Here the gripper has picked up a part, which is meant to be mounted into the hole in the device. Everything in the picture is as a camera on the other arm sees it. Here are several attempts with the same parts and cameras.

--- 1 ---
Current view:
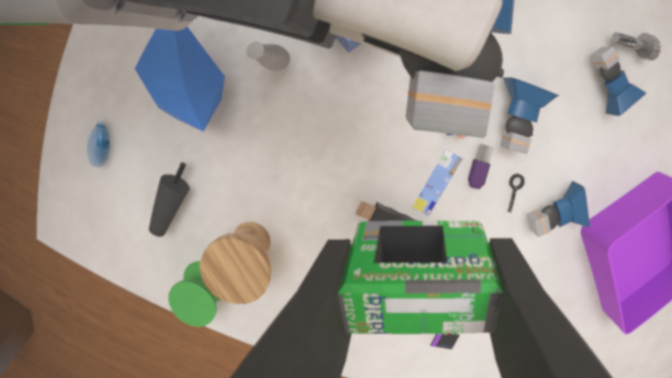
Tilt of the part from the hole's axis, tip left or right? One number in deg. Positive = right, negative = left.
-7
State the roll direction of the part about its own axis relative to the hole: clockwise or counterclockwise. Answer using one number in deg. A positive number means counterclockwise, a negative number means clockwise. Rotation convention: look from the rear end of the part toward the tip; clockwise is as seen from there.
7
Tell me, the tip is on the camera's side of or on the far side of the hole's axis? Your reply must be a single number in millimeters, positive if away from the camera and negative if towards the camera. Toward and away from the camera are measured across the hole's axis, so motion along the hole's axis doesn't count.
13
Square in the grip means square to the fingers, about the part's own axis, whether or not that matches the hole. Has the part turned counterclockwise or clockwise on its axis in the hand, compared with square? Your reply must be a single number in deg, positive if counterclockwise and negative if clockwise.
0
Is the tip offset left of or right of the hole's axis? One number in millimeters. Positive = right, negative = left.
9
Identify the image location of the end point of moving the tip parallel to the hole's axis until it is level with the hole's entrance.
(440, 220)

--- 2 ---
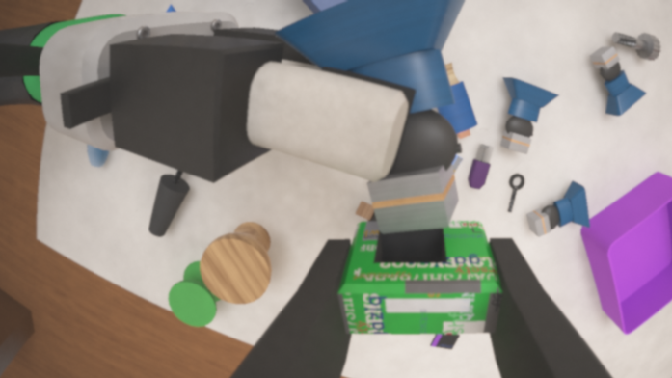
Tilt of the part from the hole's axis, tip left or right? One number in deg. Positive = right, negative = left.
11
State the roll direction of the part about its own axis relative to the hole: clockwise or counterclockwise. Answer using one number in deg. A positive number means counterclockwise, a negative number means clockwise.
-13
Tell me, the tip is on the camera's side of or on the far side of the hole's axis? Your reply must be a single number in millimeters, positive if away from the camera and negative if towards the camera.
5
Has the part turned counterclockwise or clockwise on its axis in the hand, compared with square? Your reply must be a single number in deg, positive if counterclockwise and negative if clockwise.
0
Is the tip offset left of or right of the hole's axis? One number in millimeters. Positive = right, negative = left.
3
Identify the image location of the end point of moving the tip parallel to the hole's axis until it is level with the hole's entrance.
(422, 233)

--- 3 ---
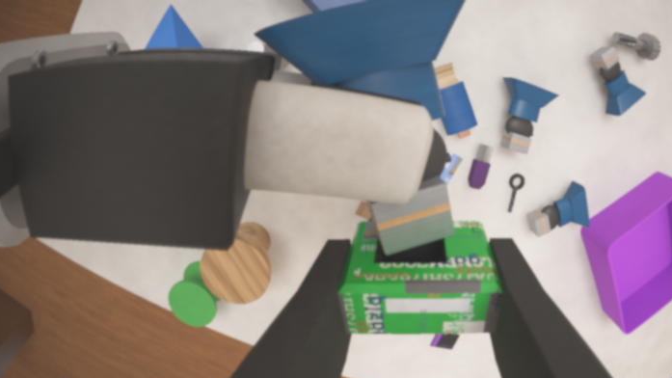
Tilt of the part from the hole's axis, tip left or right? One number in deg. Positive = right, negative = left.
10
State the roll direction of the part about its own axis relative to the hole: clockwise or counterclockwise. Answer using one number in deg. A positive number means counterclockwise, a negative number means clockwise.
16
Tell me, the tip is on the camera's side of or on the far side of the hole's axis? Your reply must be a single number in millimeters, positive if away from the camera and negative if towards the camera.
2
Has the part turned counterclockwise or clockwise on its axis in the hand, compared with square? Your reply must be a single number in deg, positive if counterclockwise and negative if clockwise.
0
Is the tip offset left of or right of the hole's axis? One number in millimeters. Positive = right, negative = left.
0
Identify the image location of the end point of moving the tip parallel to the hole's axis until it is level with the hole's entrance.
(411, 238)

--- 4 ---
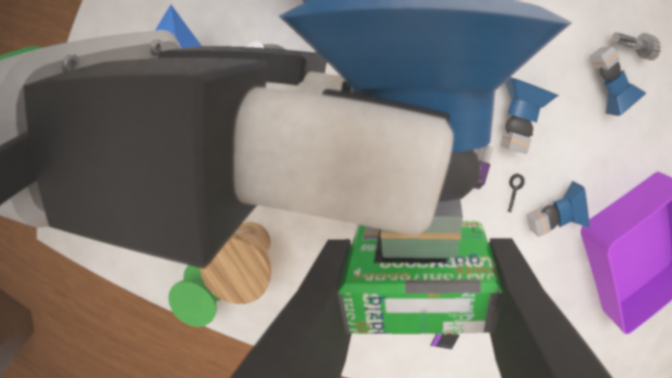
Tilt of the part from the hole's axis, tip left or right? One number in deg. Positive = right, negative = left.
-1
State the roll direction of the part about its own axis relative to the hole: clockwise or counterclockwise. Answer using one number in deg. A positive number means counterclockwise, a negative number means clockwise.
0
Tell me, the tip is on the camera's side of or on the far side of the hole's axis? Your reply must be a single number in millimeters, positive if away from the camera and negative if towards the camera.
0
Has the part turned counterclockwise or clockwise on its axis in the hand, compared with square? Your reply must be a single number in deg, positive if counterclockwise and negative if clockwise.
0
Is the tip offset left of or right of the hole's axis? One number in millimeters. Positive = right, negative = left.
3
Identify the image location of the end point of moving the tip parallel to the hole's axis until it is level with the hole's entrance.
(420, 243)

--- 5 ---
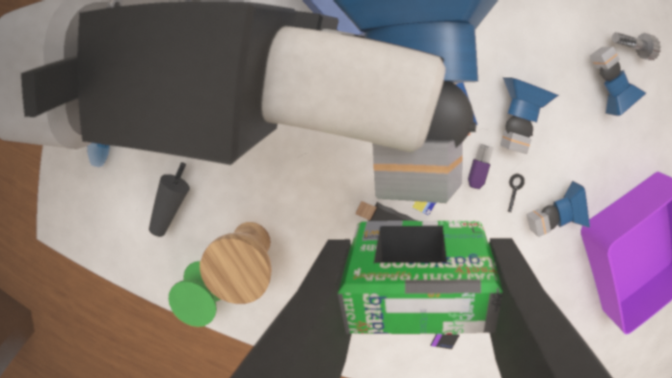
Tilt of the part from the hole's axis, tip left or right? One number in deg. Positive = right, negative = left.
0
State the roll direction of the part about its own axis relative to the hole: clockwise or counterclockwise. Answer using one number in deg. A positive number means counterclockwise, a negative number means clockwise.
-17
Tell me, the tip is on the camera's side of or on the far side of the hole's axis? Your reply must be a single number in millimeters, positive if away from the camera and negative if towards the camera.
5
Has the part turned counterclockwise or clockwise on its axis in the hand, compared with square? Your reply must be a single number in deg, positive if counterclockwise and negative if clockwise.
-17
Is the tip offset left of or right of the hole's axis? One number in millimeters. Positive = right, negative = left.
3
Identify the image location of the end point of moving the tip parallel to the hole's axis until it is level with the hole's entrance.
(421, 233)

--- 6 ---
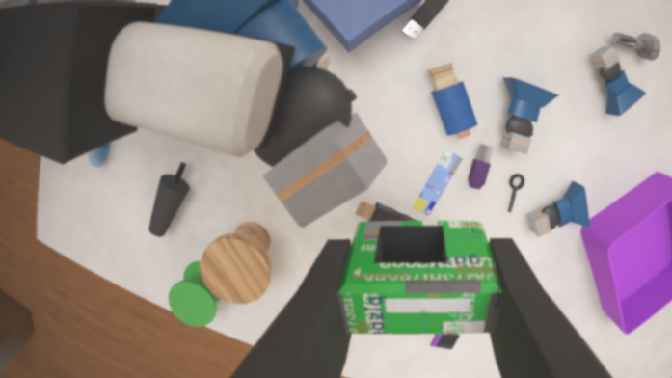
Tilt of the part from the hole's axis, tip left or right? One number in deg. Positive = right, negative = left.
29
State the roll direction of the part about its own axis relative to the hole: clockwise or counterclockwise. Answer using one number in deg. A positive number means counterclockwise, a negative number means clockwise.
-7
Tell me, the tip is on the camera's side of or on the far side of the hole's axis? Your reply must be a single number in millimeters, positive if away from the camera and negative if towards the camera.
-8
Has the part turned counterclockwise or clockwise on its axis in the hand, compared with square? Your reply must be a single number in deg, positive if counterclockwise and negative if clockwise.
-7
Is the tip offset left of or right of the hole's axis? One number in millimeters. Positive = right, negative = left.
-15
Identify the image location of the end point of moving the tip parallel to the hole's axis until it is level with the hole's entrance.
(355, 263)

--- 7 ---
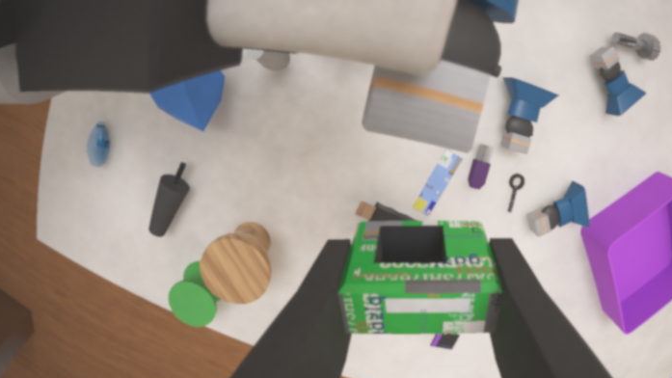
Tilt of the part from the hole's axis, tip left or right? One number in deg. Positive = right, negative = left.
-14
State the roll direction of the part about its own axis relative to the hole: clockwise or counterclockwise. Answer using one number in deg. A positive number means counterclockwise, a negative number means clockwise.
9
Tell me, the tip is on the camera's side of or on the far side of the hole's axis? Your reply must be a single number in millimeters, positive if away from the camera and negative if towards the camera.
-15
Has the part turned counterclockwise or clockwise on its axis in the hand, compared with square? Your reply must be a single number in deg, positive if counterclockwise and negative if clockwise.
13
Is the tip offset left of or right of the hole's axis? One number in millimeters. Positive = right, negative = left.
0
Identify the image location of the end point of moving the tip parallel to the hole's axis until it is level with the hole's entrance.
(413, 277)

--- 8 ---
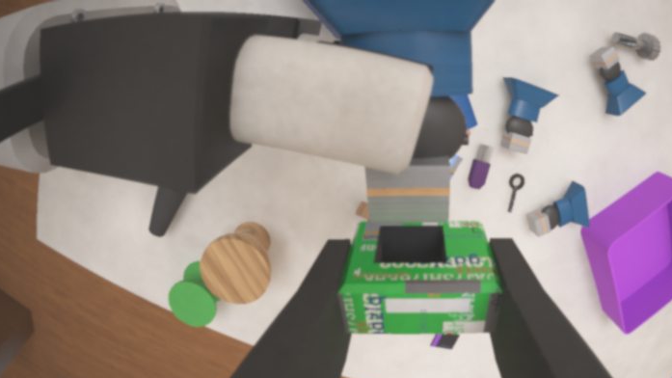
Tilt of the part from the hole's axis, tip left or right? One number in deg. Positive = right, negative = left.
0
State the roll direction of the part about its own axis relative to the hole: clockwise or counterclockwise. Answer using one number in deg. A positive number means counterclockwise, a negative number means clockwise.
0
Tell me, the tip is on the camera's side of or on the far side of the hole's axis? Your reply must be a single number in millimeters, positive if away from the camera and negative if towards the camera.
0
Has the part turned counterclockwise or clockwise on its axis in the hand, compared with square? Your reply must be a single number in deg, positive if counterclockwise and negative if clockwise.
0
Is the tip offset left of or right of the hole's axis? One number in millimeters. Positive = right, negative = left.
0
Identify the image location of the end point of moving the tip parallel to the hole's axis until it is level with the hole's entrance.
(410, 242)
